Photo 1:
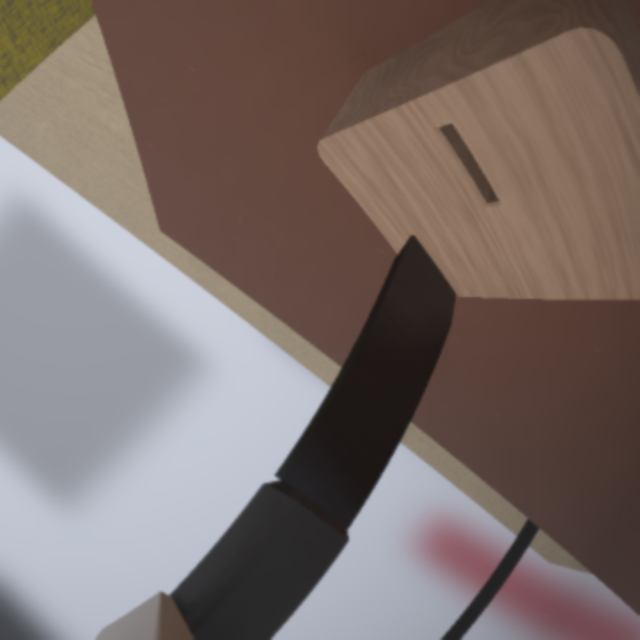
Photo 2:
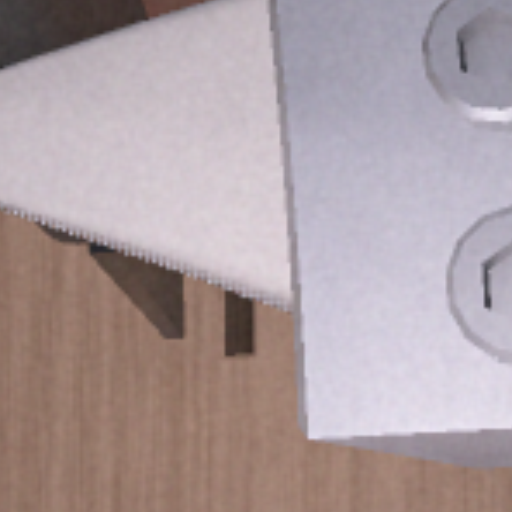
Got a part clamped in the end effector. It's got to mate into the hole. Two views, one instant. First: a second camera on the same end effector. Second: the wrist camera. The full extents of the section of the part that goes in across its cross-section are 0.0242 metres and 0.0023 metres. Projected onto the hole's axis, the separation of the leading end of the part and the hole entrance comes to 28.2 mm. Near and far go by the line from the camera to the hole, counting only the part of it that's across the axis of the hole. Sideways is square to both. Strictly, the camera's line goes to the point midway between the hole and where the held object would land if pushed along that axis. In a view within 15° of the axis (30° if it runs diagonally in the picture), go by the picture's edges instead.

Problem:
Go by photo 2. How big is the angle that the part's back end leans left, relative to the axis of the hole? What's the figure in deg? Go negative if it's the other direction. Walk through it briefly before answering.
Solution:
Leading end at (177, 257)
50 mm back along its center line: (112, 146)
If it were straight, that would be at (37, 146)
The difference has a component of 73.6 px right
At about 10.13 px/mm, that's 73.6 / 10.13 = 7.3 mm
Its back end leans asin(7.3 / 50) = 8° that way, so its leading end points left
Answer: -8
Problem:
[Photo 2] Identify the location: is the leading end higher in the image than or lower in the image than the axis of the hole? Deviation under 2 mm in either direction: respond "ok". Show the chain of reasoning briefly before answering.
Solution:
Leading end at (177, 257), hole at (237, 269)
Gap along the axis ≈ 28.2 mm
Pushed straight in, it lands at (225, 296)
Its miss has a component of 26.2 px down in the image
Scale that way ≈ 6.38 px/mm
Offset = 26.2 / 6.38 = 4.1 mm
Answer: lower
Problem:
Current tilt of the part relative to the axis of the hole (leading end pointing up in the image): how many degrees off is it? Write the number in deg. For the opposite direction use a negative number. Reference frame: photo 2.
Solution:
1
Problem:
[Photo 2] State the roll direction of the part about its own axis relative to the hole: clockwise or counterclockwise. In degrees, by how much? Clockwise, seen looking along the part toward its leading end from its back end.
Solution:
2 degrees counterclockwise
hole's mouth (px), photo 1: (470, 167)
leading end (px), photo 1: (435, 265)
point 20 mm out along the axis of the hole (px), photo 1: (445, 226)
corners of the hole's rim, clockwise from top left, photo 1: (437, 129), (451, 124), (499, 203), (485, 205)
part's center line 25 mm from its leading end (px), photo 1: (397, 359)
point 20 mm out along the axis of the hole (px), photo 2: (205, 239)
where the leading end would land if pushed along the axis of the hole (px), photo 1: (472, 180)
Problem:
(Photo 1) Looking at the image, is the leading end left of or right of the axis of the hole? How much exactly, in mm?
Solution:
1.7 mm right
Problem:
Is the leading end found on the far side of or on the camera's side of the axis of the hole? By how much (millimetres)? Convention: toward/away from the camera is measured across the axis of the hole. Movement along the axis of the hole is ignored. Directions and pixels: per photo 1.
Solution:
4.2 mm to the far side
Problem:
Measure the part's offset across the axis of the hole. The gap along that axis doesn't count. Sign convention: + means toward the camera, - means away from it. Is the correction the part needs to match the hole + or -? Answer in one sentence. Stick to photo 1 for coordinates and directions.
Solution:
The correction is +.
